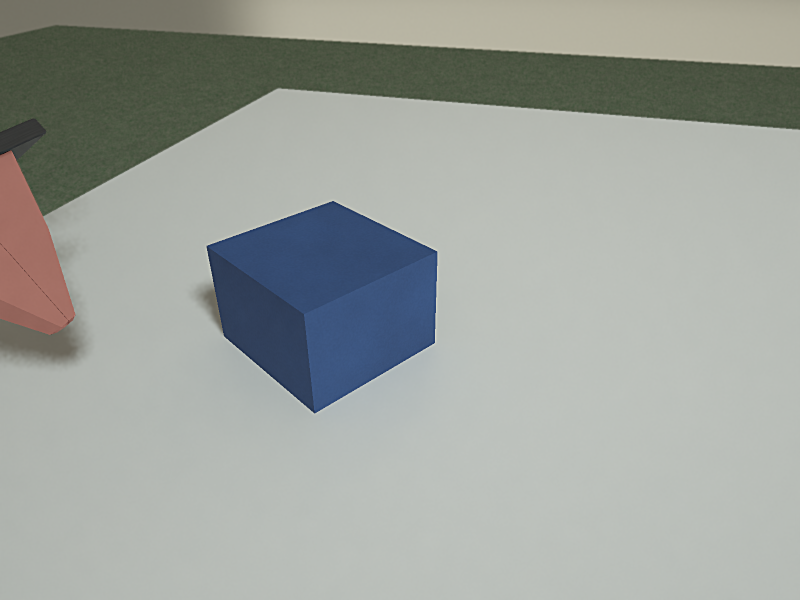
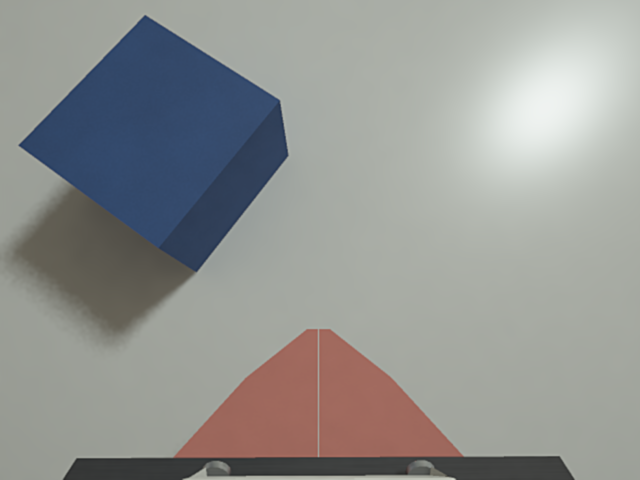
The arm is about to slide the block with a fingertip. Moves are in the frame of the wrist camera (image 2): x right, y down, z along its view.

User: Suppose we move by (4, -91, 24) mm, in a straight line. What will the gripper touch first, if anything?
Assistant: Nothing

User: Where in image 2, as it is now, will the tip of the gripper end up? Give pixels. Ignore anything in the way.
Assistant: (329, 70)

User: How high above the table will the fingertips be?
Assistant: 35 mm

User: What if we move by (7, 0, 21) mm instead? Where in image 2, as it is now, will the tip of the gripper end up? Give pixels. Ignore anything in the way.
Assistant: (337, 323)

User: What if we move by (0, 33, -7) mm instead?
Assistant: (318, 455)
